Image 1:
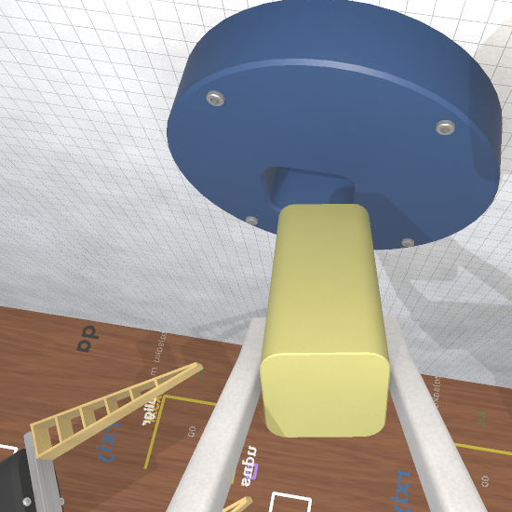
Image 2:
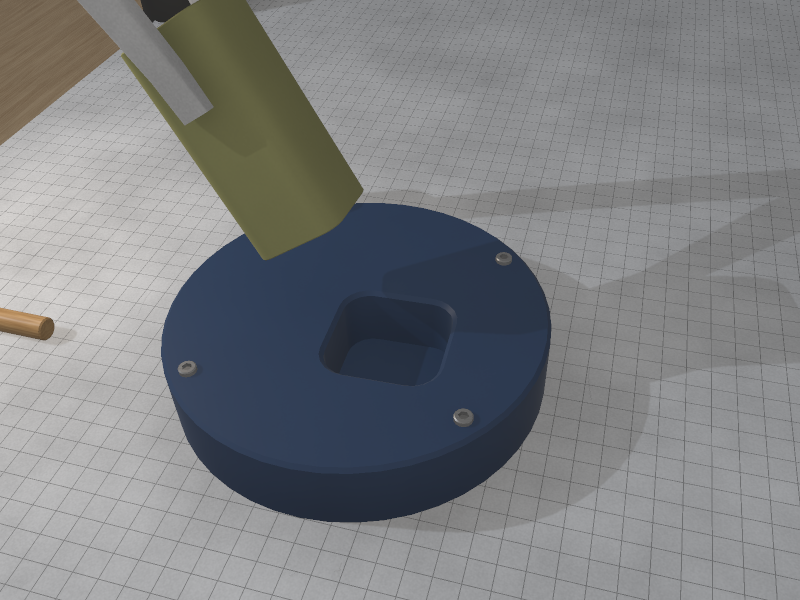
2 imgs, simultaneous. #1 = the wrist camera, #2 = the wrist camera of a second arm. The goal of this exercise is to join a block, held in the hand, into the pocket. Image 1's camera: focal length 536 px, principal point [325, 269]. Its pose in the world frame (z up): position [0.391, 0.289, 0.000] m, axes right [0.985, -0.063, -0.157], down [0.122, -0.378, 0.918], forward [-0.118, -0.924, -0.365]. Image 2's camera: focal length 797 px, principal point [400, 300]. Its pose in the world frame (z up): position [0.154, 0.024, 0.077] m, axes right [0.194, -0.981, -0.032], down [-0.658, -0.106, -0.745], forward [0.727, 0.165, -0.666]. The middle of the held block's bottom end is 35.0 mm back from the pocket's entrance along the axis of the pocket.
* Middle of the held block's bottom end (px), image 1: [324, 242]
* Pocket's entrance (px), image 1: [309, 196]
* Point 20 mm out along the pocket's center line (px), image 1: [302, 234]
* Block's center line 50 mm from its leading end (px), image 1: [324, 329]
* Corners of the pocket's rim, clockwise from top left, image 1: [260, 165], [355, 178], [352, 222], [270, 211]
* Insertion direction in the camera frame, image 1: [0.16, -0.92, 0.36]
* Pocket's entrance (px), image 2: [389, 335]
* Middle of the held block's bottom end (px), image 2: [314, 224]
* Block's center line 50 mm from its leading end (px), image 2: [230, 96]
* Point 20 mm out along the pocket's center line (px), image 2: [386, 292]
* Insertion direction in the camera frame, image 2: [0.03, 0.75, 0.67]
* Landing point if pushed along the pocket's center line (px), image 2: [324, 300]
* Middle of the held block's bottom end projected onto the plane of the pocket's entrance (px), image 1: [337, 165]

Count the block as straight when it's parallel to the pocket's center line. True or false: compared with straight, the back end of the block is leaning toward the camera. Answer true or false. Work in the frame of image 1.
true

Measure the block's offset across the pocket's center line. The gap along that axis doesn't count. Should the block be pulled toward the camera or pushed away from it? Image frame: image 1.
pushed

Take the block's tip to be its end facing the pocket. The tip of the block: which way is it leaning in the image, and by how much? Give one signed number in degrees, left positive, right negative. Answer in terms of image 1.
5°

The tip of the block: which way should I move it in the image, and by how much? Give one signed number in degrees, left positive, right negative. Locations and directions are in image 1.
-5°

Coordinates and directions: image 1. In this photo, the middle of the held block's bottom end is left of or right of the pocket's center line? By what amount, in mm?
Right, 9.5 mm

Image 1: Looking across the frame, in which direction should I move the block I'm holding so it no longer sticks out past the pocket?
To the left.

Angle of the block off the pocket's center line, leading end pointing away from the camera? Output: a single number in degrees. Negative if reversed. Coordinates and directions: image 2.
-21

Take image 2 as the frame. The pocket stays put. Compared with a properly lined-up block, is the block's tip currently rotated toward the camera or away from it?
The tip is rotated 21° toward the camera.
